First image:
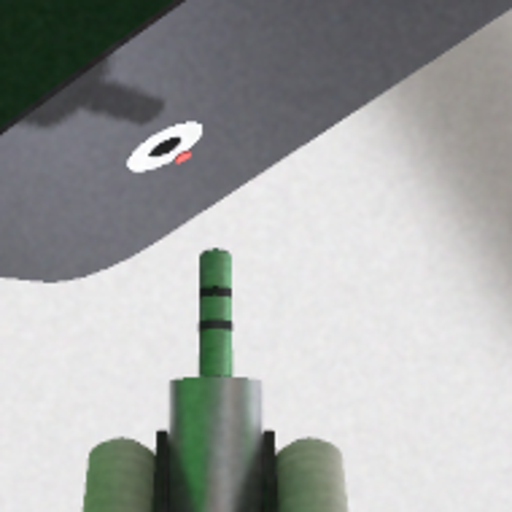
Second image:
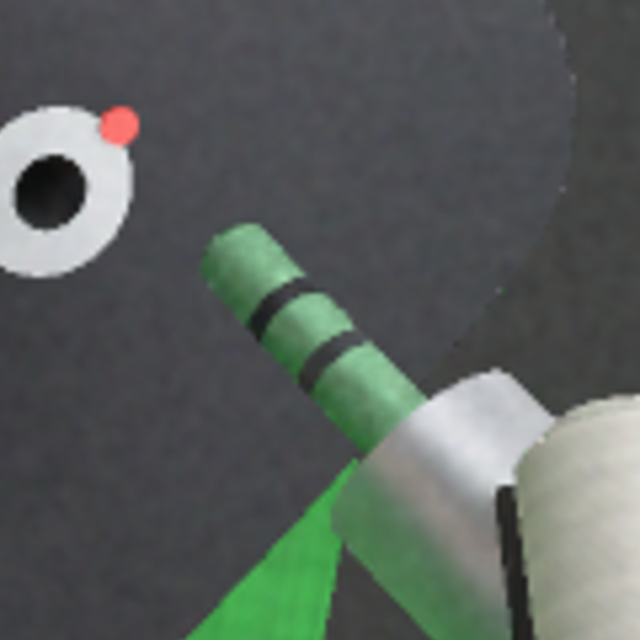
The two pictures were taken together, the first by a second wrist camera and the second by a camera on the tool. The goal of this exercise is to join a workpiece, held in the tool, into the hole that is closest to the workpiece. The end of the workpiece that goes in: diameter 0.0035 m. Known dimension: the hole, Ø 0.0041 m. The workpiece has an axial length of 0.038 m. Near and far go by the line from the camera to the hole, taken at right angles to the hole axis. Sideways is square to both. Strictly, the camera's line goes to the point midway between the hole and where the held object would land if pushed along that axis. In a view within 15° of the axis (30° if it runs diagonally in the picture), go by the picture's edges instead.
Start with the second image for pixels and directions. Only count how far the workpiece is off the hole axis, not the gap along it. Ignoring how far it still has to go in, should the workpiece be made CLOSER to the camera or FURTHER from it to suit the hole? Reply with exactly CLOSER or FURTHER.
CLOSER

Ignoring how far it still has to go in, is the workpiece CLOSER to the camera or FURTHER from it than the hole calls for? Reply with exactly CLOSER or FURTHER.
FURTHER

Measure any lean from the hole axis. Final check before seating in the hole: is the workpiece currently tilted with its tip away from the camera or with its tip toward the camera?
It is tilted with its tip 24° toward the camera.

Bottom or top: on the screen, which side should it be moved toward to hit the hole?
bottom

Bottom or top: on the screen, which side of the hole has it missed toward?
top

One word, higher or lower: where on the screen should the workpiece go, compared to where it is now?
lower

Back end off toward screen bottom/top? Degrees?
Toward screen bottom, 15°

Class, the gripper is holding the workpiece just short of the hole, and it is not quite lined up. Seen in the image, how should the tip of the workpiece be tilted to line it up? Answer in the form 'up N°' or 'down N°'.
down 15°
